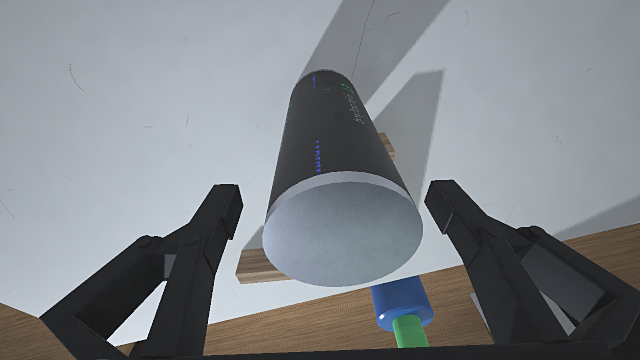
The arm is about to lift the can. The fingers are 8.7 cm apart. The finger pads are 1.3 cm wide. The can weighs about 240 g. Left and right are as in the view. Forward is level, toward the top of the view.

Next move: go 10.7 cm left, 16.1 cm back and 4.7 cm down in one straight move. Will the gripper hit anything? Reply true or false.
false
